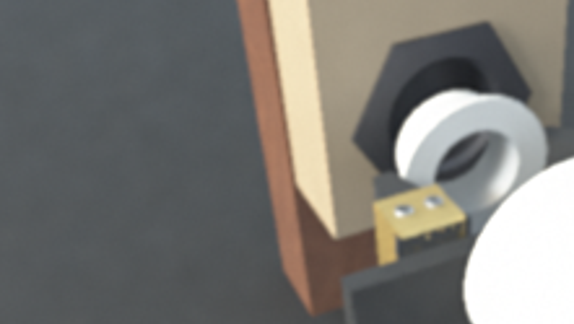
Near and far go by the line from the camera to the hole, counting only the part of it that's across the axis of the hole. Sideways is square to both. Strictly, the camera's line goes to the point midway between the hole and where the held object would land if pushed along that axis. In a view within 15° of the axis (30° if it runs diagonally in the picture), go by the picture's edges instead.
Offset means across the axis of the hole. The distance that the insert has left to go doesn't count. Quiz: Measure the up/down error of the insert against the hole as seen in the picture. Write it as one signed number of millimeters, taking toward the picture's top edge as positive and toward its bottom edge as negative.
-5.4 mm
